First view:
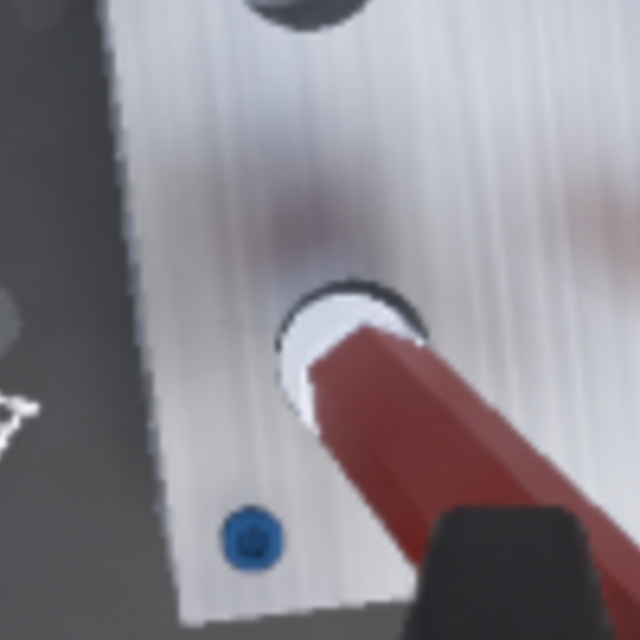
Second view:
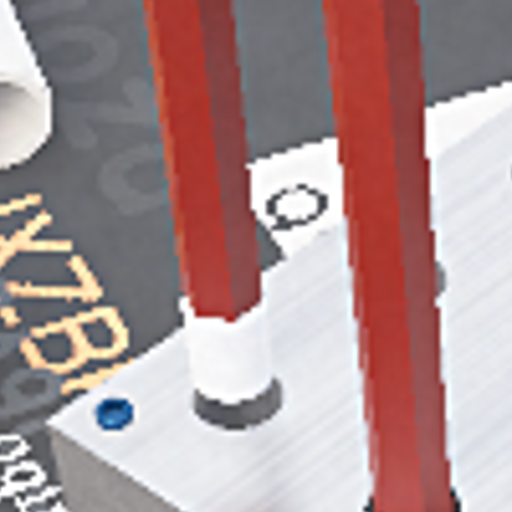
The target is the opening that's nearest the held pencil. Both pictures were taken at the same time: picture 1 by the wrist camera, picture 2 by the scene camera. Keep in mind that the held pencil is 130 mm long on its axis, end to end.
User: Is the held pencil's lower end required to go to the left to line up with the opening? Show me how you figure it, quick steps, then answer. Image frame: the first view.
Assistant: Leading end at [344, 359], opening at [353, 357]
Gap along the axis ≈ 2.2 mm
Pushed straight in, it lands at [341, 354]
Its miss has a component of 11.6 px to the left
Scale that way ≈ 14.48 px/mm
Offset = 11.6 / 14.48 = 0.8 mm
Final answer: no

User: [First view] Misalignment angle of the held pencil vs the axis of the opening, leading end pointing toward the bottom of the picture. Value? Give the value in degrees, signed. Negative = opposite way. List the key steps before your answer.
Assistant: Leading end at [344, 359]
30 mm back along its center line: [414, 439]
If it were straight, that would be at [392, 438]
The difference has a component of 0.7 px toward the bottom of the picture
At about 16.62 px/mm, that's 0.7 / 16.62 = 0.0 mm
Its tail end leans asin(0.0 / 30) = 0° that way
Final answer: 0

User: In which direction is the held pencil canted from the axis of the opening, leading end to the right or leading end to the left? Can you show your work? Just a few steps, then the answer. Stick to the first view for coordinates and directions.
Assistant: Leading end at [344, 359]
30 mm back along its center line: [414, 439]
If it were straight, that would be at [392, 438]
The difference has a component of 21.9 px to the right
At about 16.8 px/mm, that's 21.9 / 16.8 = 1.3 mm
Its tail end leans asin(1.3 / 30) = 2° that way, so its leading end points to the left
Final answer: left
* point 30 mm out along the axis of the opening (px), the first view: [402, 435]
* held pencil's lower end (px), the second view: [233, 379]
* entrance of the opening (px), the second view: [237, 397]
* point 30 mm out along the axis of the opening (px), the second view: [207, 193]
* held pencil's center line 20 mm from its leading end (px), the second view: [217, 249]
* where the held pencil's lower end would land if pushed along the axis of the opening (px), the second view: [235, 393]
